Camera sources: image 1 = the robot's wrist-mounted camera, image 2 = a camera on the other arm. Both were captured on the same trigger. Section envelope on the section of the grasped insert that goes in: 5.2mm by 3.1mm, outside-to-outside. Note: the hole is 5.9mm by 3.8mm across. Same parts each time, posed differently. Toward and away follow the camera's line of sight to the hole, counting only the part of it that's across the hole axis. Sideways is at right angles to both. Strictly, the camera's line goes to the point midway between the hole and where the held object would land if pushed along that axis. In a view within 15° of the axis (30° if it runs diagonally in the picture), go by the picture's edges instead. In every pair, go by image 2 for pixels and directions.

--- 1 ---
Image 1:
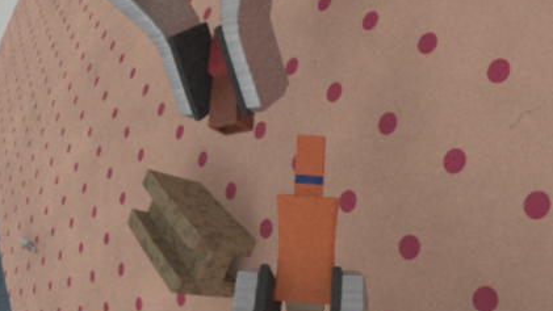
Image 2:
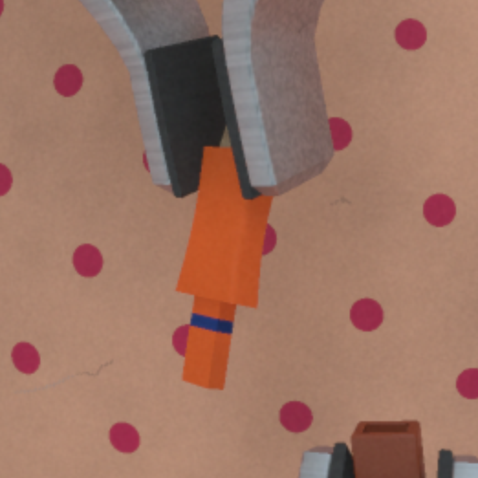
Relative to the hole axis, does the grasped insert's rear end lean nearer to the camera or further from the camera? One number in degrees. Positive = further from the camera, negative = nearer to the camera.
9

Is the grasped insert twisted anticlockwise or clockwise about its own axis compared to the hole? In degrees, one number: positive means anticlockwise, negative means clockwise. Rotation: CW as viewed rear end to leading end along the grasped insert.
-25

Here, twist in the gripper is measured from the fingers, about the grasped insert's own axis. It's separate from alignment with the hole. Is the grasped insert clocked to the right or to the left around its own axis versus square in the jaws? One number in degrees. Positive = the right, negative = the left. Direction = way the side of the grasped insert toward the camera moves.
-1

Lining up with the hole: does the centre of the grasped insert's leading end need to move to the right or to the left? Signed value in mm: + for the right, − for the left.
23.9

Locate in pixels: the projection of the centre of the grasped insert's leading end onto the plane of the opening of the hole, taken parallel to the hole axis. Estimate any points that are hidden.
(208, 431)

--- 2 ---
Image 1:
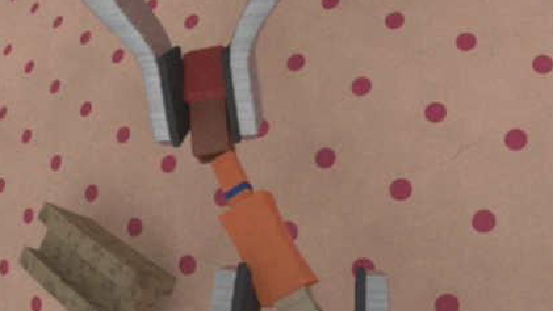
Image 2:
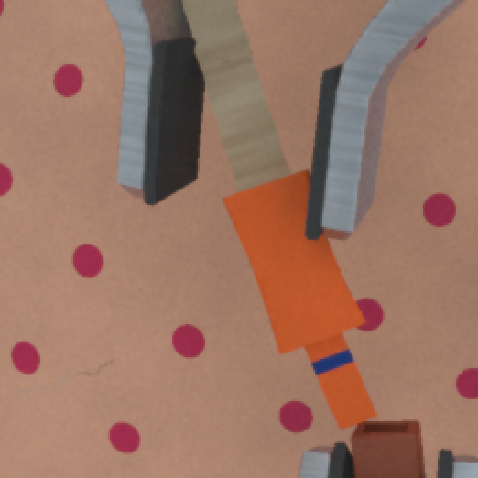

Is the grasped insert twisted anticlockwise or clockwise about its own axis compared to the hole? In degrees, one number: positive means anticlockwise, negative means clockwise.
15

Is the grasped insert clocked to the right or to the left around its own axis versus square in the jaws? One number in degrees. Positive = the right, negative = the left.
14

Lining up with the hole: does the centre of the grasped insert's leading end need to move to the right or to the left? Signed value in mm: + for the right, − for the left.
3.5

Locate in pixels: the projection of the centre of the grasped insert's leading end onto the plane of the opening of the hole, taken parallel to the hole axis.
(359, 436)
